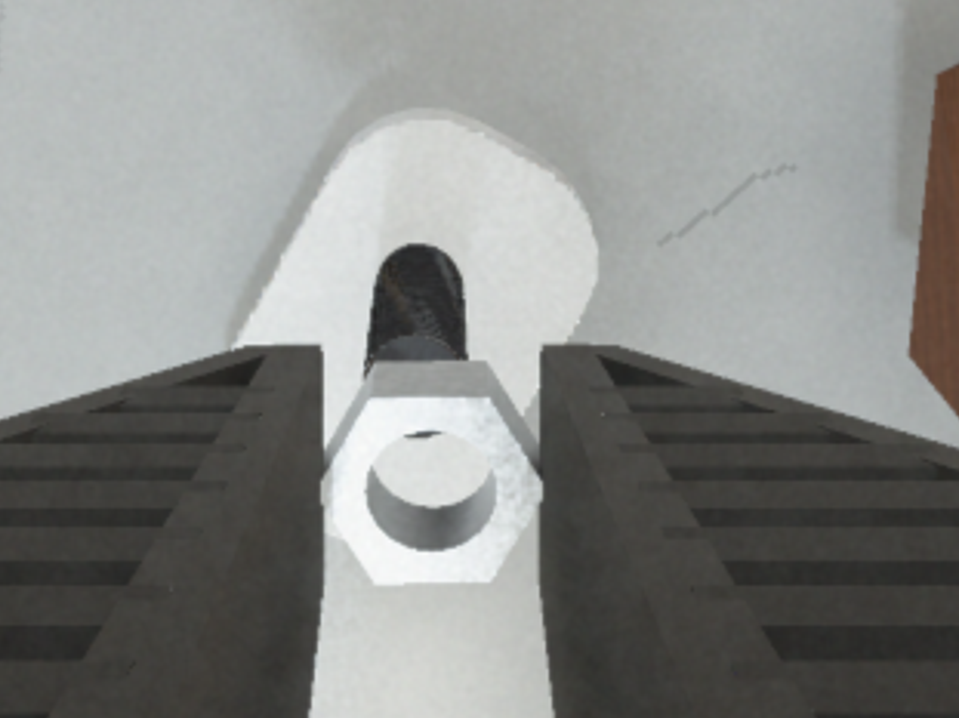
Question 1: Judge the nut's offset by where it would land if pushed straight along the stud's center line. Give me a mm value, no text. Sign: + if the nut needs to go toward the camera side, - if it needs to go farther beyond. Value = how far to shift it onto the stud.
2
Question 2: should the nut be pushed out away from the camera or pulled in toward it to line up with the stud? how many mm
pulled in toward the camera, 2 mm
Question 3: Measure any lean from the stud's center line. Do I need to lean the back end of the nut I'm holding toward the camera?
Yes.
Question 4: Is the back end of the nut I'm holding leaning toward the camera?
No.
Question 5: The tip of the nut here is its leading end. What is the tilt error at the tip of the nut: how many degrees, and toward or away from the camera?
4° toward the camera
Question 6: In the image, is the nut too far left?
No
